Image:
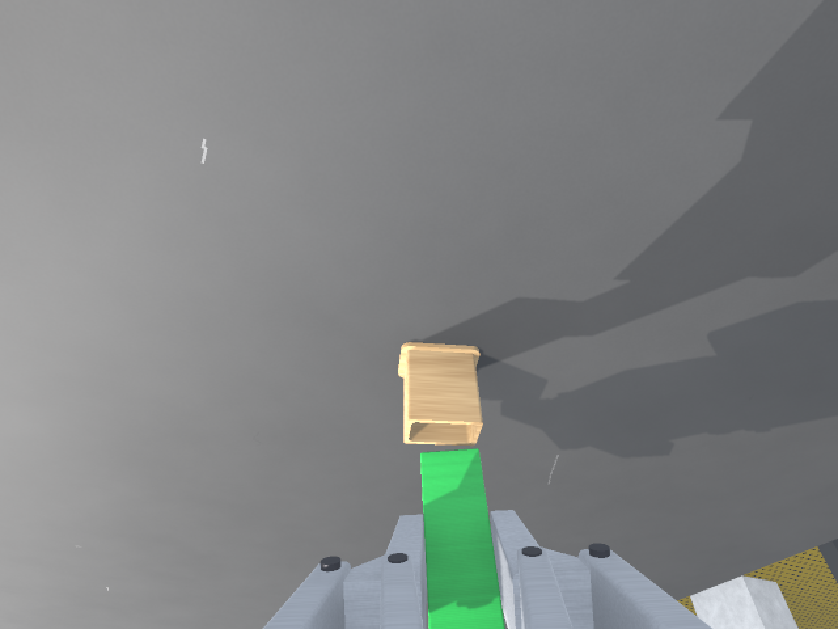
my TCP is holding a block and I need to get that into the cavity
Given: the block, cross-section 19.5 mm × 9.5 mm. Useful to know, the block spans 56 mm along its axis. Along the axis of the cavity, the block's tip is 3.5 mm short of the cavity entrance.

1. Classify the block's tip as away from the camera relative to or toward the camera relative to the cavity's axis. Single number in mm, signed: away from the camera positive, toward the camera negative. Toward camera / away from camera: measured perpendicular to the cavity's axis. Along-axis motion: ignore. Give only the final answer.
9.1
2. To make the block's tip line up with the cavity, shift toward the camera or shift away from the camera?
toward
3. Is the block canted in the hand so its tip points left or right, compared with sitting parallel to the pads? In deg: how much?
1 degree left
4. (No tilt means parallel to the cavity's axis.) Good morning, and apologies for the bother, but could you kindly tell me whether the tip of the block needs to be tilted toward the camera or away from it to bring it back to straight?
Toward
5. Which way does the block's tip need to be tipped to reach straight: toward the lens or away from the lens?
Toward the lens, by 2°.
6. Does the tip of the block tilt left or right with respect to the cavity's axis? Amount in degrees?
1 degree left
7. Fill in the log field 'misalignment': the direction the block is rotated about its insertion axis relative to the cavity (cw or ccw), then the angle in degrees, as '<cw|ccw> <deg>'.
ccw 10
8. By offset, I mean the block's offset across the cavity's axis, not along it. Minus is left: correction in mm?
-1.8 mm
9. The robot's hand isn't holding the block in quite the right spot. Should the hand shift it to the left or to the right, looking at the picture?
It should shift it to the left.
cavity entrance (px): [442, 433]
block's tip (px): [449, 456]
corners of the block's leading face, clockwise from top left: [422, 451], [476, 447], [475, 460], [423, 464]
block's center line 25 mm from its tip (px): [456, 529]
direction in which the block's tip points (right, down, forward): [-0.05, -0.68, 0.73]
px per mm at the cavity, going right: 3.0
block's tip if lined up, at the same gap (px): [443, 442]
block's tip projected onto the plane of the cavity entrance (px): [449, 447]
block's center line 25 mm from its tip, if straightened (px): [454, 530]
